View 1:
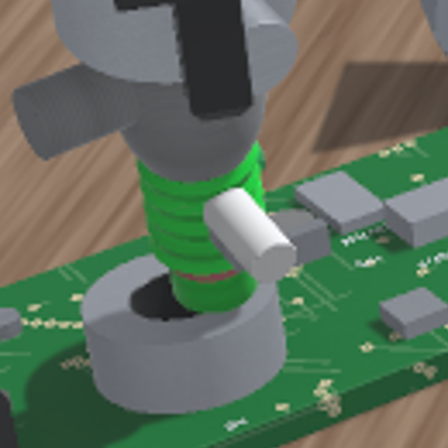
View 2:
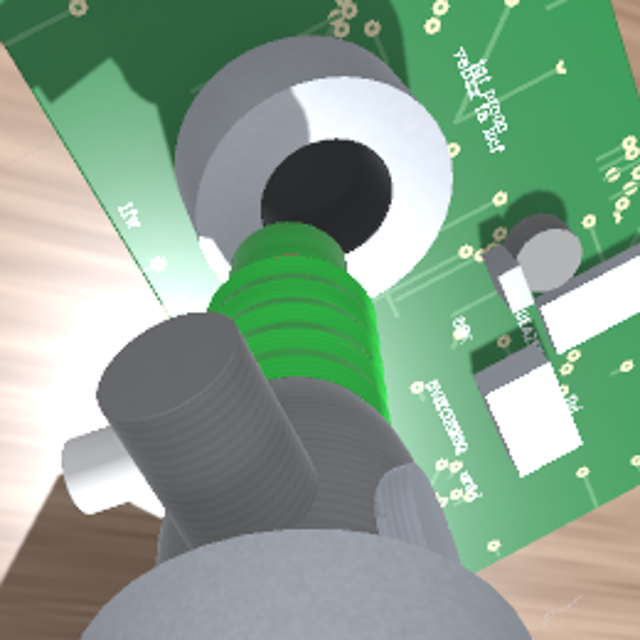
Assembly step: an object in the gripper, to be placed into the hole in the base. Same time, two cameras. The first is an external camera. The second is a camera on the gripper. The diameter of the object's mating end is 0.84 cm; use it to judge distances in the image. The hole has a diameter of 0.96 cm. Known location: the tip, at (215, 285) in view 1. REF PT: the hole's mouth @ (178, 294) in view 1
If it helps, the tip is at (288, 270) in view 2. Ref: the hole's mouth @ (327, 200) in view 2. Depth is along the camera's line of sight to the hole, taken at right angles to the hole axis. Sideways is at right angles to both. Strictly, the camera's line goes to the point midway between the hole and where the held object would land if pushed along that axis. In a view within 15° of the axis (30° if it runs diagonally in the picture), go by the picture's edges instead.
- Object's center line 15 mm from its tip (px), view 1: (199, 174)
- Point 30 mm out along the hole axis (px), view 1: (130, 29)
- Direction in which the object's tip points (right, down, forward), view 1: [-0.05, 0.73, 0.68]
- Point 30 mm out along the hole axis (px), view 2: (493, 470)
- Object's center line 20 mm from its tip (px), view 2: (295, 462)
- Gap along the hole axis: 2.4 mm
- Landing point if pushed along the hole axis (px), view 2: (280, 253)
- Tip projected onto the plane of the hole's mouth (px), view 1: (219, 306)
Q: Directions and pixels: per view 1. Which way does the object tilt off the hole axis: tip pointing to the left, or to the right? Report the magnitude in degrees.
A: Left, 1°
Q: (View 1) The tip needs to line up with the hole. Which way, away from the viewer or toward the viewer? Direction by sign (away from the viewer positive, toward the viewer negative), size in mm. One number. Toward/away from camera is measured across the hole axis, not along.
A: 3.7
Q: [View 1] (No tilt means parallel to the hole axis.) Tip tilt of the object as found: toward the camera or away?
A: As found, the tip is tilted 14° away from the camera.
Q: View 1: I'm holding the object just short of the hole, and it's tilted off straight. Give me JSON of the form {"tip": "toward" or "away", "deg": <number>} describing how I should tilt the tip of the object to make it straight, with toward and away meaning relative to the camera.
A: {"tip": "toward", "deg": 14}
